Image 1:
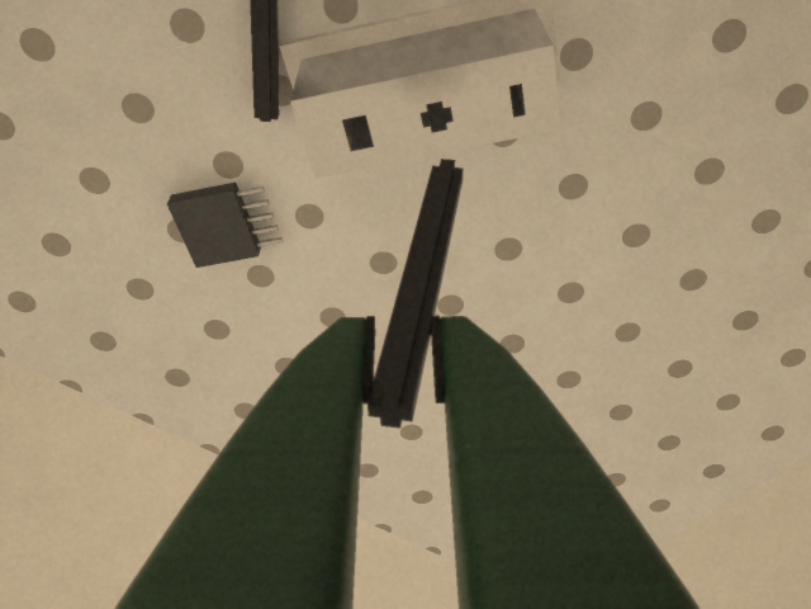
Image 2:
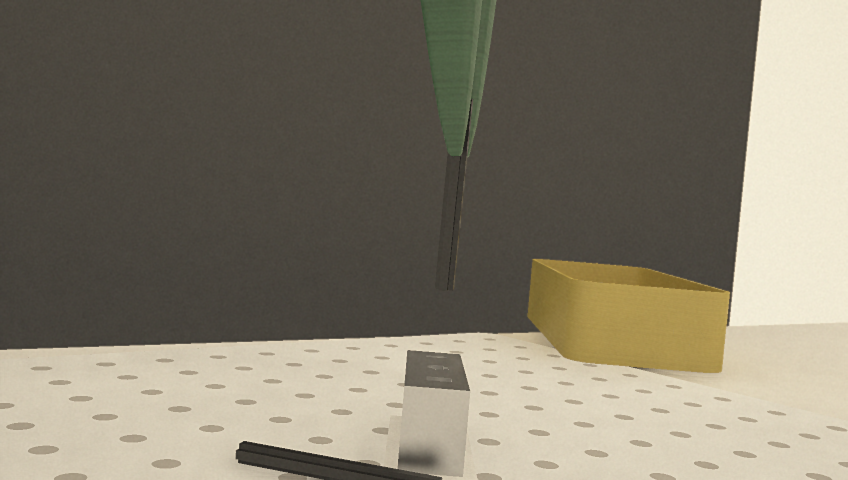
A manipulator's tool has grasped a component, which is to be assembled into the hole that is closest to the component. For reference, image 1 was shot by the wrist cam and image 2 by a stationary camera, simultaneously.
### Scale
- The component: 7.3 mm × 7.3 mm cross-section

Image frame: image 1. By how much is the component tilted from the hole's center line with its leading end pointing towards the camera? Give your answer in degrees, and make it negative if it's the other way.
+1
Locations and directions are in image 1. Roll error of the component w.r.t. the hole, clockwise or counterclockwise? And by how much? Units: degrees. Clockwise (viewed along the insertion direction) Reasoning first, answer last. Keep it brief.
Across its leading end, its midline runs from (432, 171) to (463, 173)
Matched to the hole, that would run from (432, 174) to (463, 170)
So it's rolled about 12° clockwise
Answer: 12° clockwise
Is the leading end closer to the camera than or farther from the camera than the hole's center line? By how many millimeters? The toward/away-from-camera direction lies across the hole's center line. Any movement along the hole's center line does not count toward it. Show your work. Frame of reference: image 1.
Image 1: leading end at (447, 172), hole at (436, 117)
Image 2: leading end at (444, 289), hole at (437, 367)
Let g be the gap along the axis, d the offset away from image 1's camera, and s the offset to the right in image 1
s ≈ 1.0 mm
In image 1 it looks 12.8 mm out along the axis: 0.41 g + 0.91 d - 0.01 s = 12.8
In image 2 it looks 30.9 mm out along the axis: 0.98 g + 0.2 s = 30.9
Solving: g = 31.3 mm, d = 0.0 mm
Answer: 0.0 mm
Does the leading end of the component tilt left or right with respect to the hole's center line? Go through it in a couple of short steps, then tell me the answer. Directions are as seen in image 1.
Leading end at (447, 172)
50 mm back along its center line: (414, 310)
If it were straight, that would be at (465, 303)
The difference has a component of 51.4 px left
At about 5.46 px/mm, that's 51.4 / 5.46 = 9.4 mm
Its tail end leans asin(9.4 / 50) = 11° that way, so its leading end points right
Answer: right
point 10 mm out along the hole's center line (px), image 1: (438, 133)
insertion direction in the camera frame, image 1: [-0.02, -0.61, 0.79]
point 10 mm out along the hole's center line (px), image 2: (439, 342)
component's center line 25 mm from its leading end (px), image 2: (450, 227)
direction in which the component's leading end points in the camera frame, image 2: [-0.09, 0.97, 0.23]
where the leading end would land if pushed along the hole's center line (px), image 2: (437, 366)
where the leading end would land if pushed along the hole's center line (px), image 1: (440, 116)
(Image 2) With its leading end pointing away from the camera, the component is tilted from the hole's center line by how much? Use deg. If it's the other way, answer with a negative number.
+11
